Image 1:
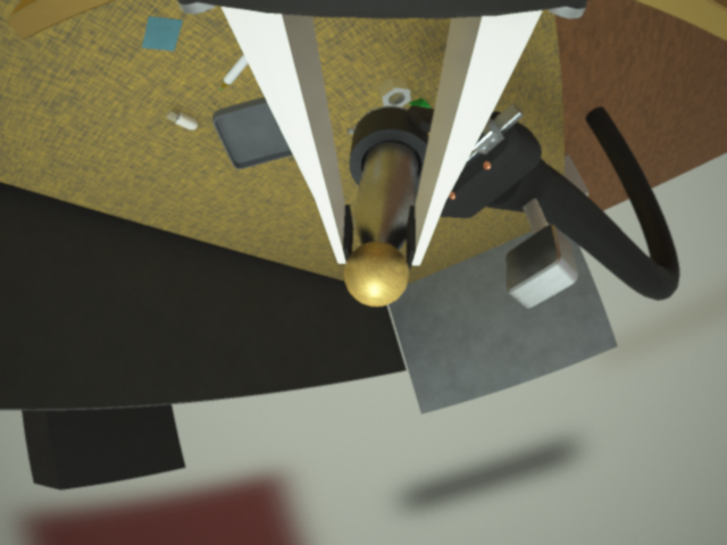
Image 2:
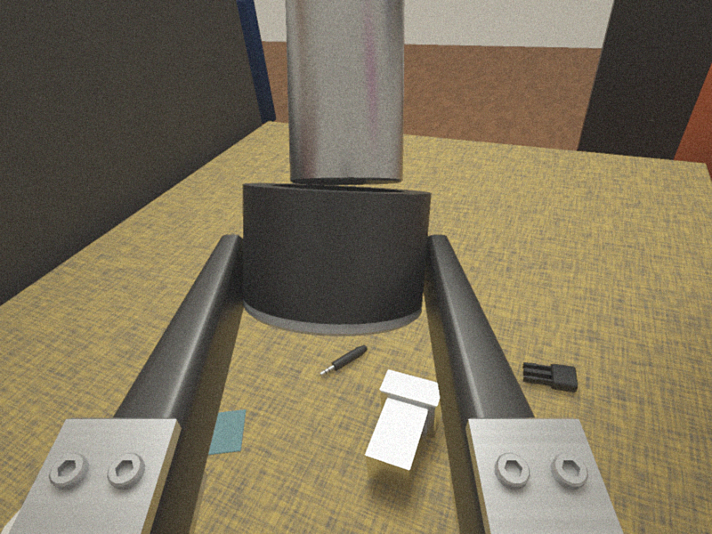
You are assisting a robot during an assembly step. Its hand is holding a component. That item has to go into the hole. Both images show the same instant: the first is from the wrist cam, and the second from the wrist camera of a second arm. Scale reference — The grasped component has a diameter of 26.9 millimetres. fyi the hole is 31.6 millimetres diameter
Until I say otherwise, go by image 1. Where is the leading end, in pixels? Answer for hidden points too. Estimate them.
(391, 163)
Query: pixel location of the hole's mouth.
(391, 166)
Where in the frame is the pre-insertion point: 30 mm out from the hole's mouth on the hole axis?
(392, 202)
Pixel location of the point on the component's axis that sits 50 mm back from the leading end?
(382, 230)
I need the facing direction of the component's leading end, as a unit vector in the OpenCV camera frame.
[0.13, -0.76, 0.64]
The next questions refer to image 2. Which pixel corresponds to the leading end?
(346, 182)
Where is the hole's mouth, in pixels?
(338, 188)
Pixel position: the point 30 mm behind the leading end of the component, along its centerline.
(345, 50)
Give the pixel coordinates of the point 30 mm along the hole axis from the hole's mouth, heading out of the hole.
(343, 51)
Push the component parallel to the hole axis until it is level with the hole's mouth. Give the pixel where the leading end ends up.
(346, 188)
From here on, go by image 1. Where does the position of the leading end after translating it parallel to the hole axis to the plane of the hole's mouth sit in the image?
(391, 162)
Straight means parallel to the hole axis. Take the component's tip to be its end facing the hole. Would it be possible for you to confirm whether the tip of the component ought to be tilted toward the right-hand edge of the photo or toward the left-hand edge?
It ought to be tilted toward the left-hand edge.
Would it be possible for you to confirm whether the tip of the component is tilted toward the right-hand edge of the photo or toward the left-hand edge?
It is tilted toward the right-hand edge.
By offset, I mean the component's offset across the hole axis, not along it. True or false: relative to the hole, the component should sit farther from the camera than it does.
True
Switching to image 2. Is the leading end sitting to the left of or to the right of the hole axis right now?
right
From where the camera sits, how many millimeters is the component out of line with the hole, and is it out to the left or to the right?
2.0 mm, to the right
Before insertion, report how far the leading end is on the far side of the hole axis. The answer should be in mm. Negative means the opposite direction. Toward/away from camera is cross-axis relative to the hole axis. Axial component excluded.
1.3
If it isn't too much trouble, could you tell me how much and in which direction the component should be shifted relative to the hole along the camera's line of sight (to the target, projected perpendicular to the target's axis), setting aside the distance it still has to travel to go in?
1.3 mm toward the camera
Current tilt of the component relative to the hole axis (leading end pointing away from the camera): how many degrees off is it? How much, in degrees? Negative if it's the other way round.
-4.0
